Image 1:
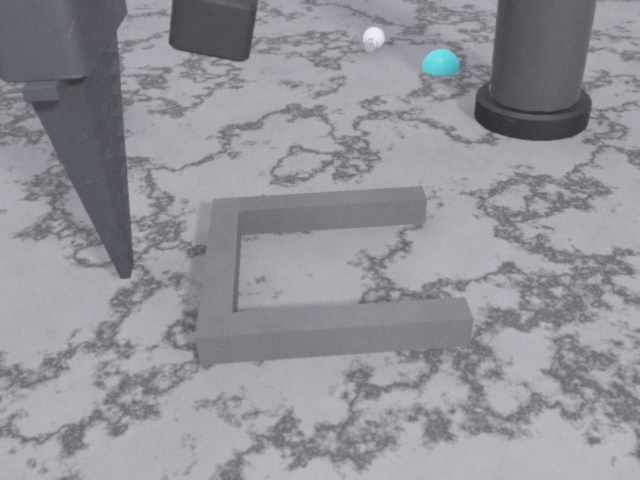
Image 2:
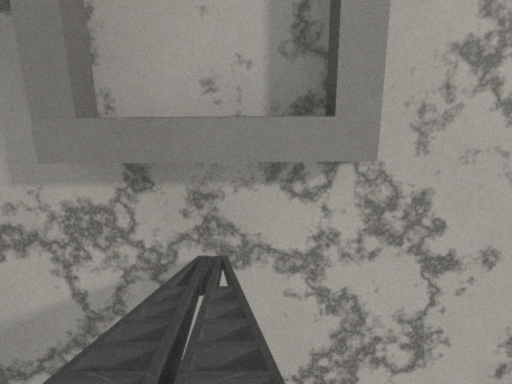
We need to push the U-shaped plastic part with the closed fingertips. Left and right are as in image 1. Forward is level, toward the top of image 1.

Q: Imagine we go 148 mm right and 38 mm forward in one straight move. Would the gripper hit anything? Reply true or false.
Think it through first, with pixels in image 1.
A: Path of the gripper's tip: [127, 272] to [389, 227]
Height above the table: 11 mm to 11 mm
After 42 mm, a finger hits the U-shaped plastic part at [206, 252].
Answer: true
